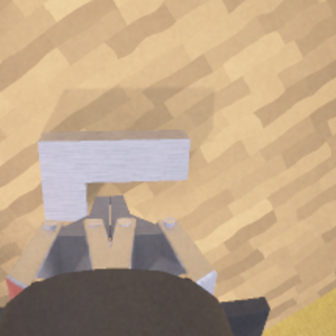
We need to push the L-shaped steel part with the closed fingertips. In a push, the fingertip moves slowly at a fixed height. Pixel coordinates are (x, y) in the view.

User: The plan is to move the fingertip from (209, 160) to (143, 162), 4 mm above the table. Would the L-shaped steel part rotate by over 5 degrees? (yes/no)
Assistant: no
